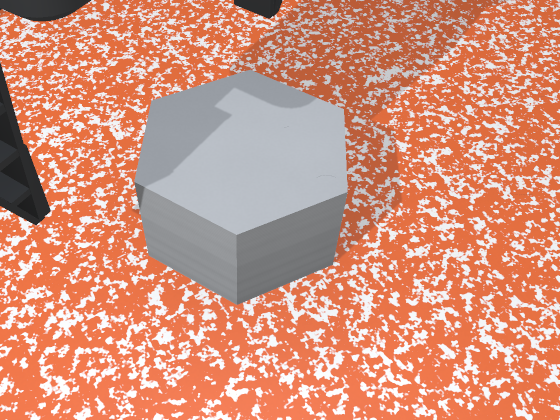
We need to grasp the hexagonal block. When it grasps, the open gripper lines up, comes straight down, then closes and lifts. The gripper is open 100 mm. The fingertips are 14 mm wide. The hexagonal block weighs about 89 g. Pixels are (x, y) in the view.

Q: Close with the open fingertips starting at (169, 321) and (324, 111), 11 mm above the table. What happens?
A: It's held firmly, and lifts cleanly.
